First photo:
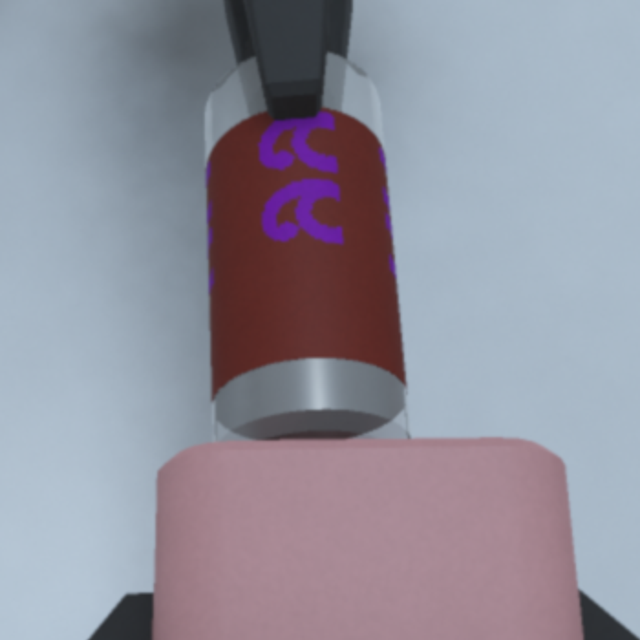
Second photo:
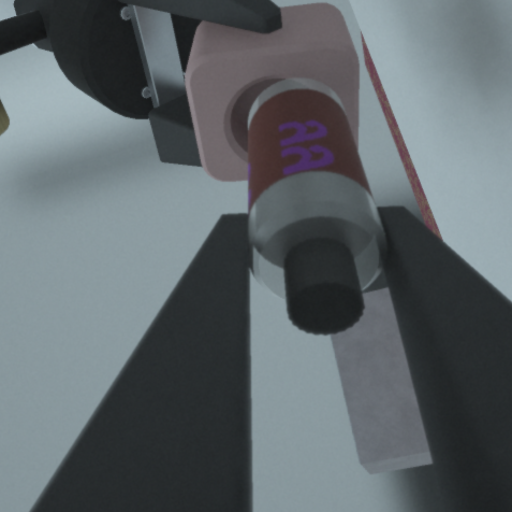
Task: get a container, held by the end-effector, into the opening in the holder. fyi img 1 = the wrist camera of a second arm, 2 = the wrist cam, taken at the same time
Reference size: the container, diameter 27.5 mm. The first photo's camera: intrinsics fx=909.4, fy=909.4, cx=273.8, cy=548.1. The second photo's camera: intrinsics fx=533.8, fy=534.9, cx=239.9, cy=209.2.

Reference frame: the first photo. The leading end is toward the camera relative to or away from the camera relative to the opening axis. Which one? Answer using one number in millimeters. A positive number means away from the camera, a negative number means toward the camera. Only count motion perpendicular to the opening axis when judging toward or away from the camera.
5.1
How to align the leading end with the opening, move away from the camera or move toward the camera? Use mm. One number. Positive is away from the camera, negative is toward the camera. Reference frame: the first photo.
-5.1
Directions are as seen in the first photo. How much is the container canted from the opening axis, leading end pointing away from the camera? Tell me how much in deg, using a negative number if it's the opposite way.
-1
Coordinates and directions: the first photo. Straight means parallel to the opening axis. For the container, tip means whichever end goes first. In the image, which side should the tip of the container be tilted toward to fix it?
Left
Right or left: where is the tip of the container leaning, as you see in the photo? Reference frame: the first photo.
right
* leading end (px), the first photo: (313, 465)
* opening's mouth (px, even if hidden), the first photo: (361, 510)
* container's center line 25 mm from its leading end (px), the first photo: (303, 306)
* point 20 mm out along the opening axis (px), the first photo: (355, 370)
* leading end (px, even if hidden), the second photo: (295, 120)
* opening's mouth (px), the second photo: (277, 125)
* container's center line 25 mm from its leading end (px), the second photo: (303, 167)
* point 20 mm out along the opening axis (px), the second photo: (279, 161)
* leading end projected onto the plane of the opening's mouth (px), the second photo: (294, 106)
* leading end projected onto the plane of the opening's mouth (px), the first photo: (314, 523)
